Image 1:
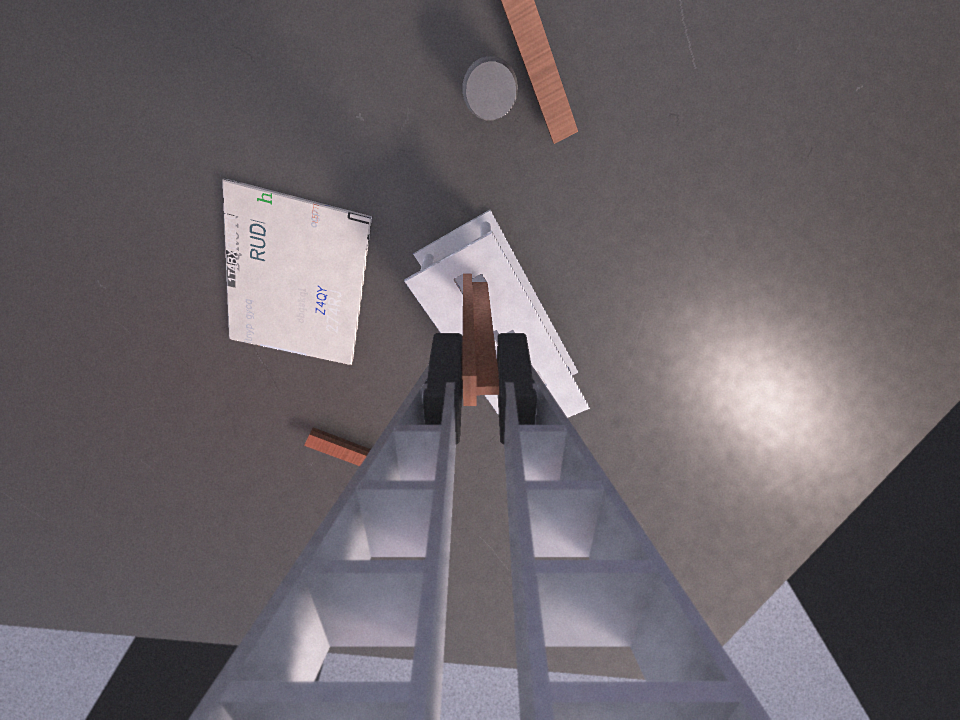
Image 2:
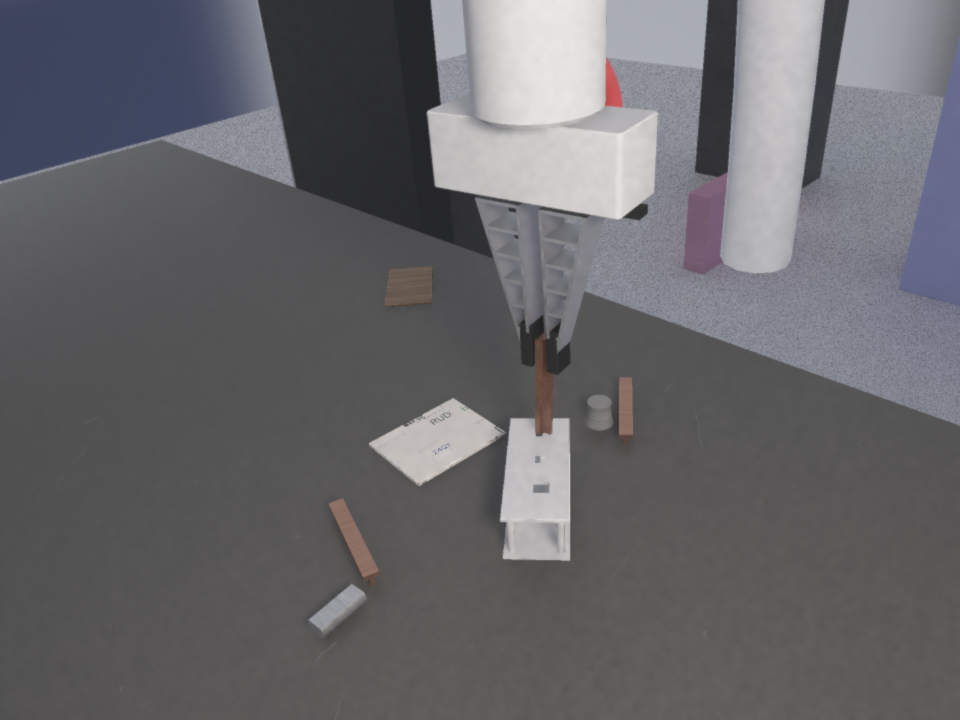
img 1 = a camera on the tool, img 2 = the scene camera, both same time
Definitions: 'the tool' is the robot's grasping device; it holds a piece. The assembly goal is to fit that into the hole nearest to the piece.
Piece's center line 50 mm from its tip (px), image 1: (478, 344)
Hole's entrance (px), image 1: (472, 284)
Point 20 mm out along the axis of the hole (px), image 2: (542, 408)
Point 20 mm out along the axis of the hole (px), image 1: (471, 305)
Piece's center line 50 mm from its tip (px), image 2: (545, 372)
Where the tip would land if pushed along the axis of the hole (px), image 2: (545, 431)
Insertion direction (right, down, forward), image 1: [0.00, -0.54, 0.84]
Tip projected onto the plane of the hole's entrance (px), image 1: (475, 284)
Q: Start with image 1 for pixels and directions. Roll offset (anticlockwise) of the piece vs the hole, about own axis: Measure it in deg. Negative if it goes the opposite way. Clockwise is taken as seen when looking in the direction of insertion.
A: -30
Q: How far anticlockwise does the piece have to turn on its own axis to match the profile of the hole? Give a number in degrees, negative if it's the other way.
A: 30
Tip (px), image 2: (545, 431)
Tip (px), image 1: (475, 285)
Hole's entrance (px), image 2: (543, 431)
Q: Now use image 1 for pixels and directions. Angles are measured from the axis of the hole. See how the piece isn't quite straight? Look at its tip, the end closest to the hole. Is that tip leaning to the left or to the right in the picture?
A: Left
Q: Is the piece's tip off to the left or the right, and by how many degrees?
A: The left, 2°
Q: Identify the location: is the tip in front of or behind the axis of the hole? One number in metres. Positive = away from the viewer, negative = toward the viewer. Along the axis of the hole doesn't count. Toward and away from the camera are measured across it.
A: 0.0002
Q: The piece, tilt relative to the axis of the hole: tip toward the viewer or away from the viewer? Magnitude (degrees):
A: Away, 1°
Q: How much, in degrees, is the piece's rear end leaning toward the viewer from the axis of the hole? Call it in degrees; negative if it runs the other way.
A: 1
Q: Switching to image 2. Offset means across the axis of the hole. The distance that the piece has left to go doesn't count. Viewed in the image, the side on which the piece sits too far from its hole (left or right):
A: Right
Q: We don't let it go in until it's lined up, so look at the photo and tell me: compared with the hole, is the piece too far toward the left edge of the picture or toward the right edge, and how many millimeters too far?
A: Toward the right edge, 1.0 mm
